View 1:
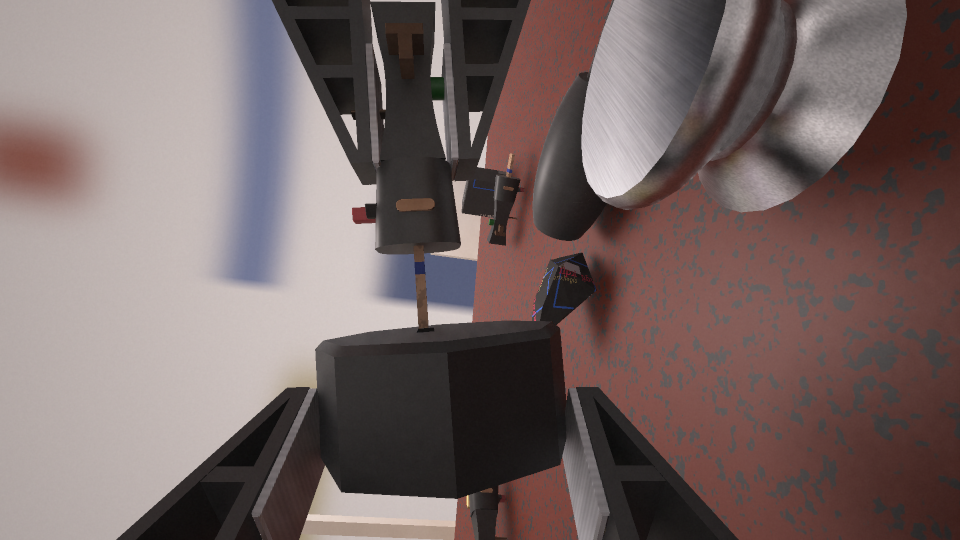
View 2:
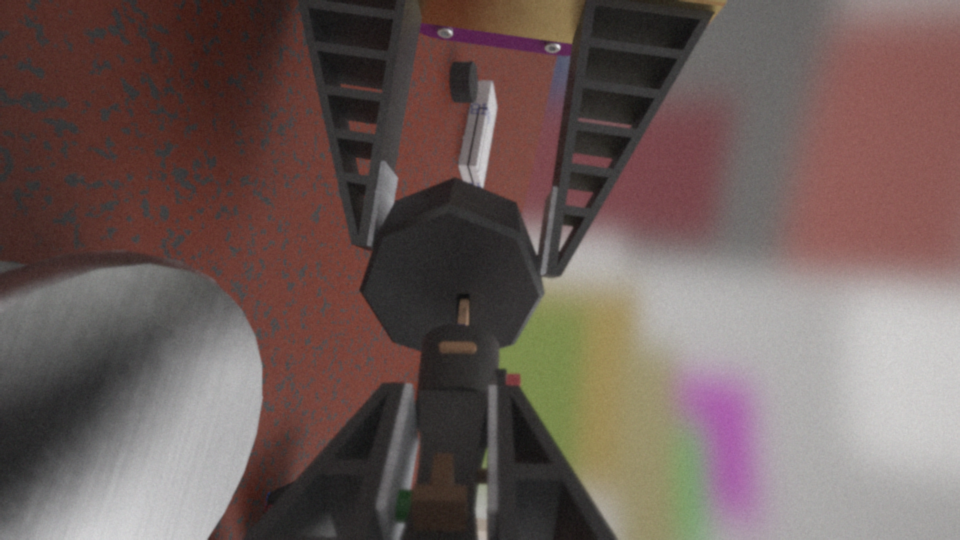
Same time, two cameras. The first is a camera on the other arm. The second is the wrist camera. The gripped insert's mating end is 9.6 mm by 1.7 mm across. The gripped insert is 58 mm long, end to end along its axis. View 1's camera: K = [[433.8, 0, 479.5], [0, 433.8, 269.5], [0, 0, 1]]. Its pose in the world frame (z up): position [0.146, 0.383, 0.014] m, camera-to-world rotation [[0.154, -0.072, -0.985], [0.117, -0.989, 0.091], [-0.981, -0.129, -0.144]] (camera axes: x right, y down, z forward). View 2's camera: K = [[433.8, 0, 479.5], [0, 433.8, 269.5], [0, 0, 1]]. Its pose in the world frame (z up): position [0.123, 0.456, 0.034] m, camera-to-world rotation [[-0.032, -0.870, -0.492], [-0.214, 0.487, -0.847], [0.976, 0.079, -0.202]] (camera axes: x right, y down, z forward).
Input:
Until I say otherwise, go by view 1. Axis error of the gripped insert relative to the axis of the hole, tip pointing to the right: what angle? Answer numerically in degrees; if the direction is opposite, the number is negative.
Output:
0
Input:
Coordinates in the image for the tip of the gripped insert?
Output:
[423, 326]
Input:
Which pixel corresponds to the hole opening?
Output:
[425, 329]
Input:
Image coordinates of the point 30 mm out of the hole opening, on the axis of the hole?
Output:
[415, 168]
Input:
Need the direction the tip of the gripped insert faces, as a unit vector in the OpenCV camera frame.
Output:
[0.07, 1.00, -0.06]
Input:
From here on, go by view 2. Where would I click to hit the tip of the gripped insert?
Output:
[464, 316]
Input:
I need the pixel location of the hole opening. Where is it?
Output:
[463, 313]
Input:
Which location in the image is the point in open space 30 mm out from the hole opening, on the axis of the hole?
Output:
[453, 416]
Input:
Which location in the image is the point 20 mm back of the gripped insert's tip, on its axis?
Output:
[458, 378]
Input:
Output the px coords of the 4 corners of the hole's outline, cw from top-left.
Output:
[456, 293], [469, 293], [470, 332], [457, 332]
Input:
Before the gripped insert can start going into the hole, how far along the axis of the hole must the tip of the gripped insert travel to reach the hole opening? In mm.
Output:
1 mm
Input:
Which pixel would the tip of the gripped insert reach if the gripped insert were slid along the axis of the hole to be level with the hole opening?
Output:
[464, 314]
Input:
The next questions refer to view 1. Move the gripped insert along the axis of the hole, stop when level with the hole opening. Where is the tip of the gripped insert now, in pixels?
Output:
[424, 329]
